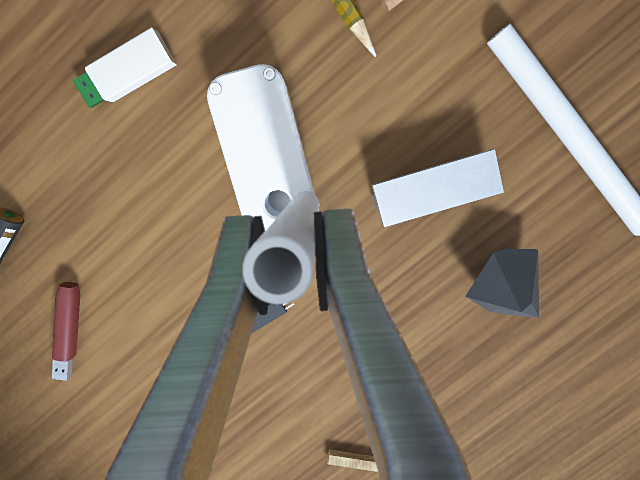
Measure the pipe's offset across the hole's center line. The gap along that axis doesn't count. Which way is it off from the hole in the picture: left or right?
Right
